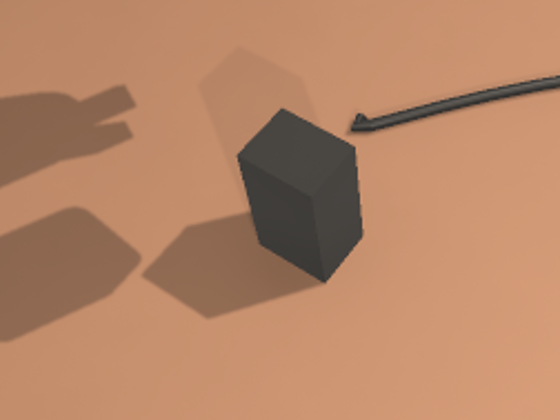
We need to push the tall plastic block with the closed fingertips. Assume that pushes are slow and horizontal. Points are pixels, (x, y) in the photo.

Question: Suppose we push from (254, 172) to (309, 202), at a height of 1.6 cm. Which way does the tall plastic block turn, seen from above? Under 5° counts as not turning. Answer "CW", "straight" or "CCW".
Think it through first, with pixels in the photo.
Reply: In the photo, it goes mostly right.
The center of mass is at (304, 198). Projected to the push's height, it's at (308, 221).
The push's line passes above the center of mass.
Pushing right, above the center of mass, turns it clockwise.
Answer: CW
